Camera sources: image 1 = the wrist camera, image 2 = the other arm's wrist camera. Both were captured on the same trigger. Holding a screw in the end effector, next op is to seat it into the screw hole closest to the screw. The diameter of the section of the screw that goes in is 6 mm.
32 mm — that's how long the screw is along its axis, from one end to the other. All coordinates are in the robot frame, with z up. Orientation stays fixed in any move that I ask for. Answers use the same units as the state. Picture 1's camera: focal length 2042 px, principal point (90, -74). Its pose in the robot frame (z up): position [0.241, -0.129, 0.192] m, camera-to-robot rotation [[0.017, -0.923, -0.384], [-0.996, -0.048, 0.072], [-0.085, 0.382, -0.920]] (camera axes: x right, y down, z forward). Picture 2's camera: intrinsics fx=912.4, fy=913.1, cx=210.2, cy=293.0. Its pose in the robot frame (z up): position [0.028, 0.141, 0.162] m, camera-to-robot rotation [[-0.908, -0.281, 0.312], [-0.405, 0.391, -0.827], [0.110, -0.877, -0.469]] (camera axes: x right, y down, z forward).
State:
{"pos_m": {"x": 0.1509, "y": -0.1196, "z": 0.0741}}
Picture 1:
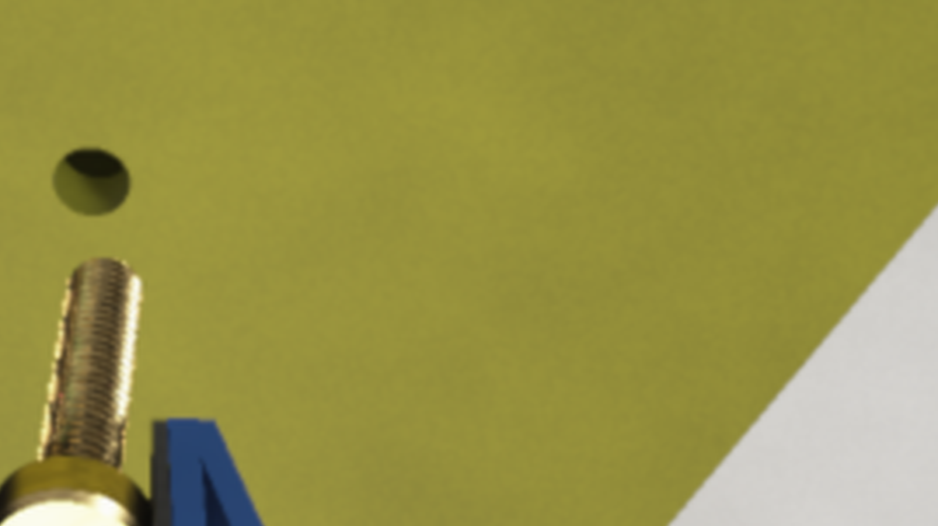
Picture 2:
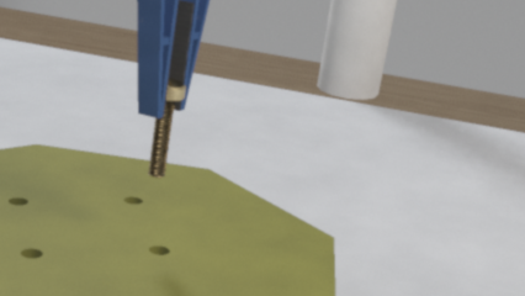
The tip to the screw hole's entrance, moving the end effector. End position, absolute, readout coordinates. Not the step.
{"x": 0.1458, "y": -0.1164, "z": 0.0487}
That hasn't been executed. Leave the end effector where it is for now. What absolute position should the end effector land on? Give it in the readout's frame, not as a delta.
{"x": 0.1509, "y": -0.1196, "z": 0.0741}
